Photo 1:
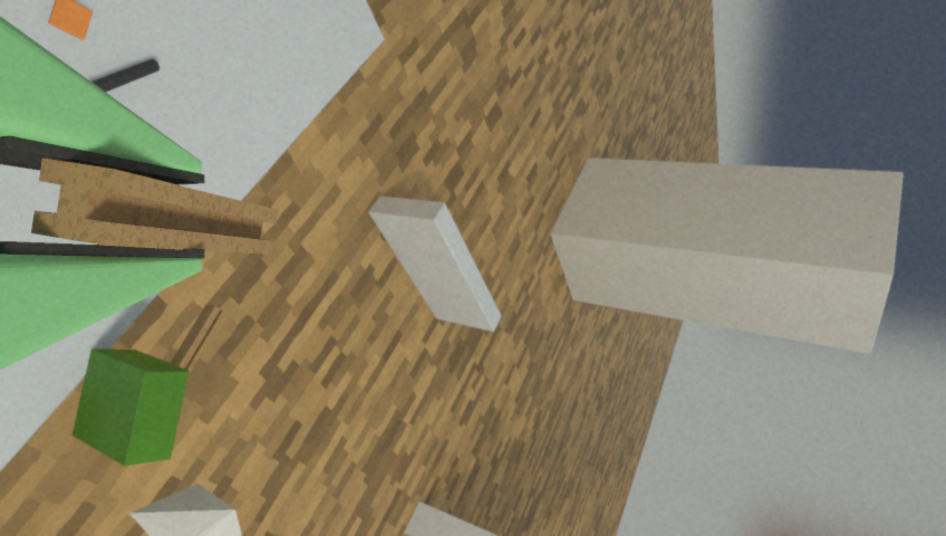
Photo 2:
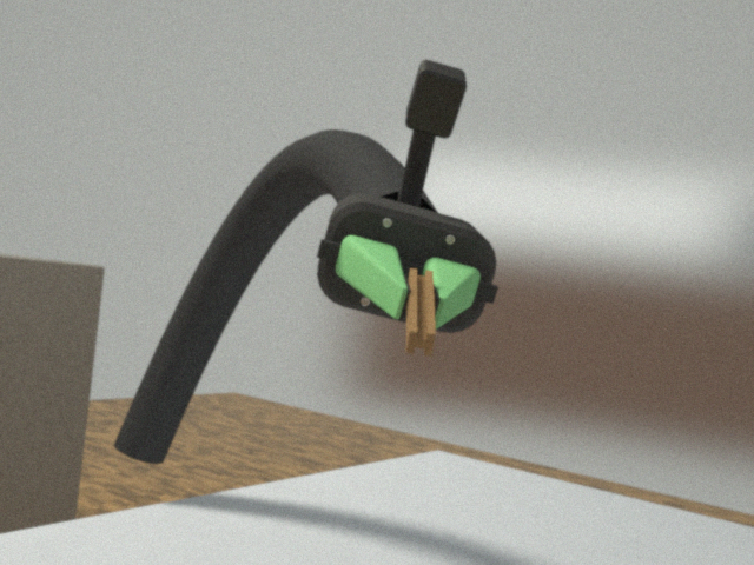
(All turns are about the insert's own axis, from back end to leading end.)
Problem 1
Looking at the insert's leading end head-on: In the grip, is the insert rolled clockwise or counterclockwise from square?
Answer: counterclockwise
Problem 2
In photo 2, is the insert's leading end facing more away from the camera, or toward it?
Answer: toward
